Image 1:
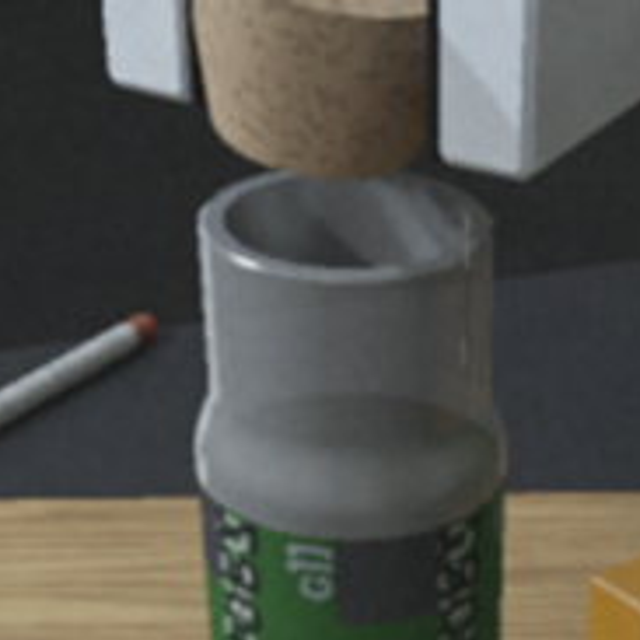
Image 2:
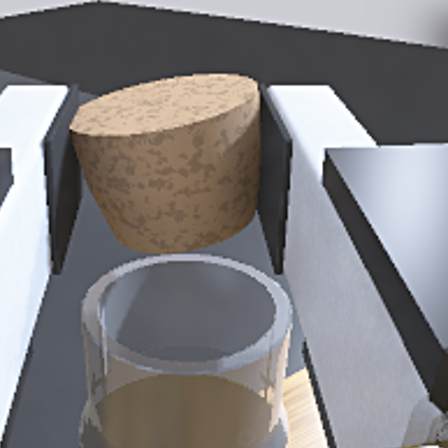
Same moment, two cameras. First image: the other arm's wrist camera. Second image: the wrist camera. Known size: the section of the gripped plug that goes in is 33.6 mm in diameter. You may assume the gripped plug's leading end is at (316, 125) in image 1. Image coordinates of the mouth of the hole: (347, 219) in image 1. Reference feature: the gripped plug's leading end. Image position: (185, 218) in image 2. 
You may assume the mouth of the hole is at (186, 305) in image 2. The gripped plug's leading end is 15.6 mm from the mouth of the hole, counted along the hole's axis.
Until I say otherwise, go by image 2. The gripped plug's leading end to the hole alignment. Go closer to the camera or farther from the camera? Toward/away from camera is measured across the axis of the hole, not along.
closer
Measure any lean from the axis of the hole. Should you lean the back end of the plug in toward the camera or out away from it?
toward
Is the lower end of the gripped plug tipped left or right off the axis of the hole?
right
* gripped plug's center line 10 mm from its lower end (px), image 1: (325, 54)
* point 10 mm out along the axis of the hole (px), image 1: (345, 148)
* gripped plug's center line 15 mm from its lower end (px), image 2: (170, 147)
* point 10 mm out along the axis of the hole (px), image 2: (187, 262)
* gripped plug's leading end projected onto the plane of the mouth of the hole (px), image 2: (184, 284)
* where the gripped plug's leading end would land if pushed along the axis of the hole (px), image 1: (320, 237)
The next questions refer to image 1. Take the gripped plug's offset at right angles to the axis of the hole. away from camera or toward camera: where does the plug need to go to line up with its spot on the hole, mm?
away from camera, 7 mm
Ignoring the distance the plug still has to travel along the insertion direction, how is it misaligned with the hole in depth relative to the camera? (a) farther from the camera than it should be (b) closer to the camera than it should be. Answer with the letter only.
b
